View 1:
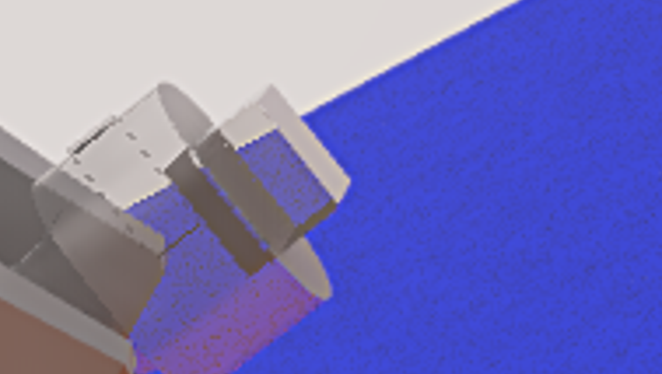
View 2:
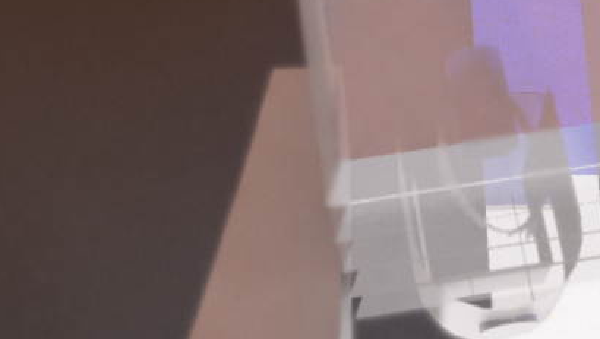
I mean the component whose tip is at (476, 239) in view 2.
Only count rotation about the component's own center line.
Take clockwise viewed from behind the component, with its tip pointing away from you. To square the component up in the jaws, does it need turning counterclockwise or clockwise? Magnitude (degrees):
6.3° clockwise
